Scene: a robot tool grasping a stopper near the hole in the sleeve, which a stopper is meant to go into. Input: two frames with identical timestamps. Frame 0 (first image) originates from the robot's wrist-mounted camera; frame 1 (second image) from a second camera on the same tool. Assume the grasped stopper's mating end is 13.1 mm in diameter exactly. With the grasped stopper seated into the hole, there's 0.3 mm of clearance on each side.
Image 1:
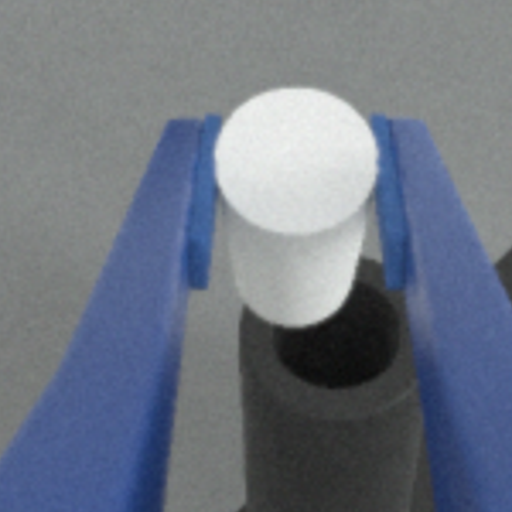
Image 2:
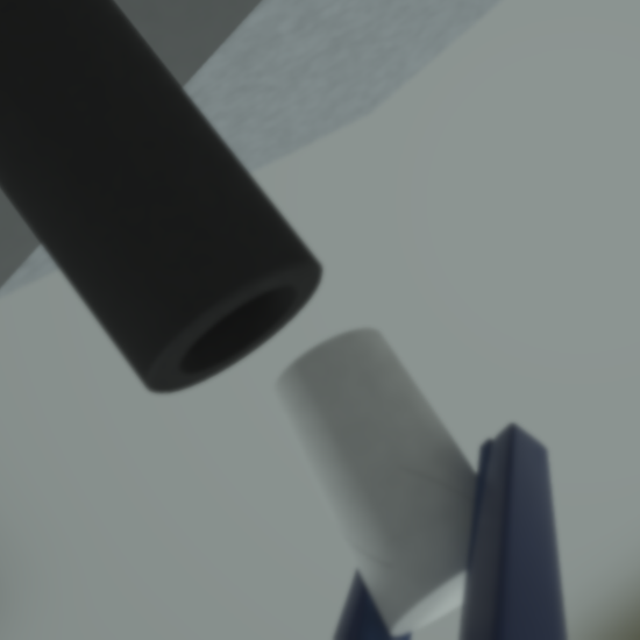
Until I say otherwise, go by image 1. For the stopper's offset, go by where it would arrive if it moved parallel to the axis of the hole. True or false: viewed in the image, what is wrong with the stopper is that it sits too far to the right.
False

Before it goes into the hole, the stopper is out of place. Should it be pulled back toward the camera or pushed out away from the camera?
Pulled back

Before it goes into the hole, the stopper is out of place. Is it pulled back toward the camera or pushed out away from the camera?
Pushed out

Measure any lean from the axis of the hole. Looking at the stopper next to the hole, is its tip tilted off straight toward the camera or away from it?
Its tip is tilted off away from the camera.
